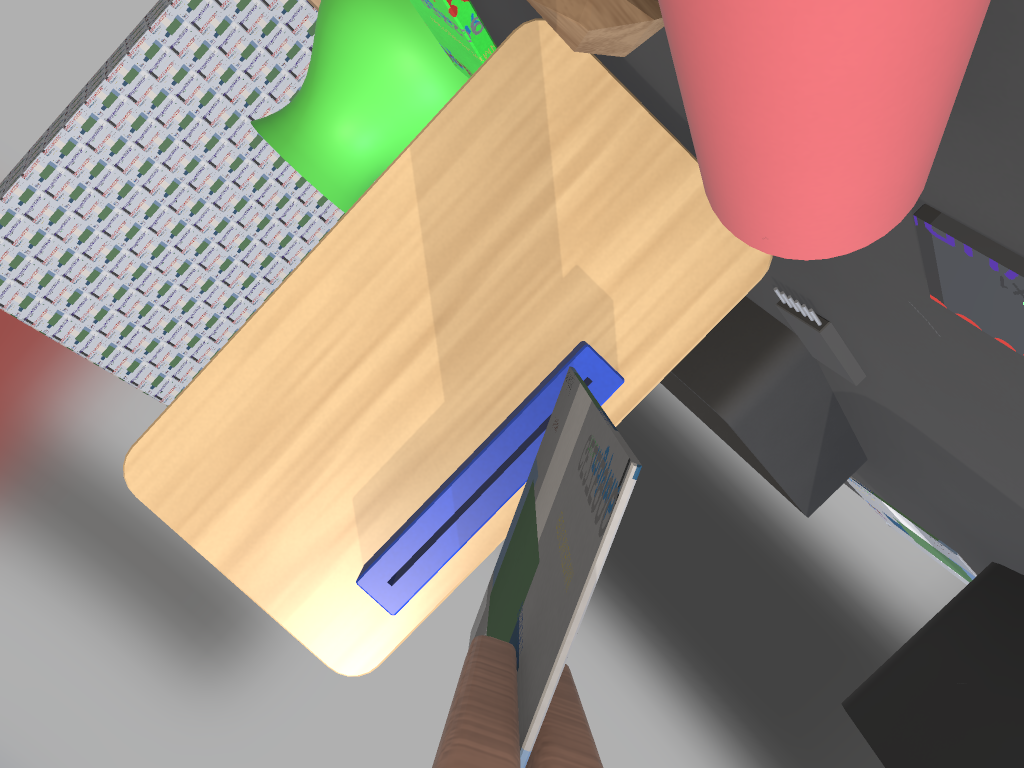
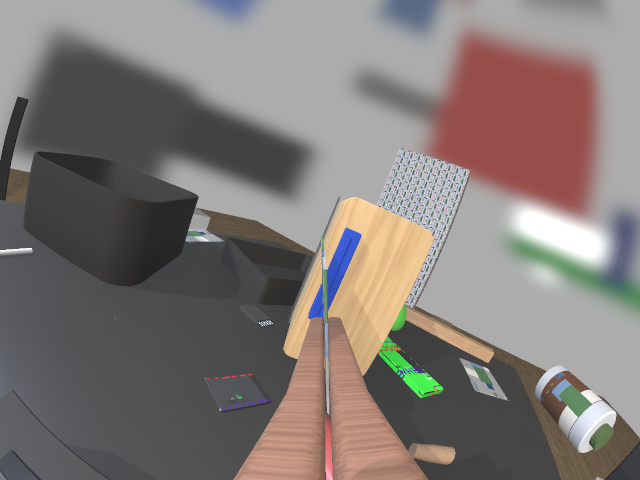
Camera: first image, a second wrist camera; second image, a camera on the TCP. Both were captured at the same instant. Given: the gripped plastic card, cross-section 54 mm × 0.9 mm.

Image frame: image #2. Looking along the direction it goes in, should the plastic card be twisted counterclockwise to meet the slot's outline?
No.
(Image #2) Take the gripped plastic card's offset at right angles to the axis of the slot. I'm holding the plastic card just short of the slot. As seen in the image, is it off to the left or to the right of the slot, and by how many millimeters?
To the left, 7.0 mm
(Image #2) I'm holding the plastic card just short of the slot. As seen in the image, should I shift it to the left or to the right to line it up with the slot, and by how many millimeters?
To the right, 7.0 mm
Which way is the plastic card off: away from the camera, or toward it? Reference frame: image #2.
toward
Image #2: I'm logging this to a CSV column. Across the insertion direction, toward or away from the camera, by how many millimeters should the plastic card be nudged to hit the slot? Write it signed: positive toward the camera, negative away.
-1.5
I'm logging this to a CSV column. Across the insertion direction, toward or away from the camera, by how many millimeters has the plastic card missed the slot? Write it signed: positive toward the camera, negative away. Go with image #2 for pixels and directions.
1.5
